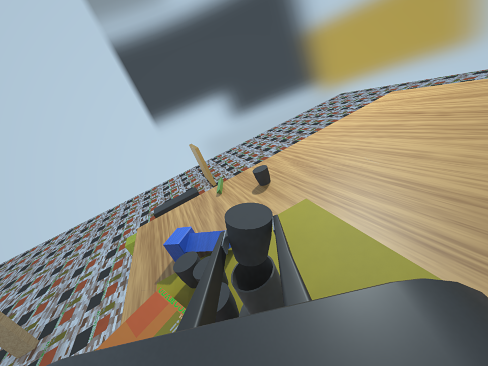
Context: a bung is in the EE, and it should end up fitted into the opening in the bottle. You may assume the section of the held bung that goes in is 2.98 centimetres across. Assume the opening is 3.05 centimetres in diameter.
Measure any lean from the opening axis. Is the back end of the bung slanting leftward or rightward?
It slants rightward.
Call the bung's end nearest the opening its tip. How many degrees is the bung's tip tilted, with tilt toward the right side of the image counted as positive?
-17°
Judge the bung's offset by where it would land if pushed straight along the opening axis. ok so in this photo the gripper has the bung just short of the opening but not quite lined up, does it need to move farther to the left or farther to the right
farther to the left
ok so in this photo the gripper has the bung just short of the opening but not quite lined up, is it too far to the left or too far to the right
too far to the right
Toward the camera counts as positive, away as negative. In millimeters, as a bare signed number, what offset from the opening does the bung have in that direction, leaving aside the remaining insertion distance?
-5.7
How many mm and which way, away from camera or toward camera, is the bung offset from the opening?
5.7 mm away from the camera.
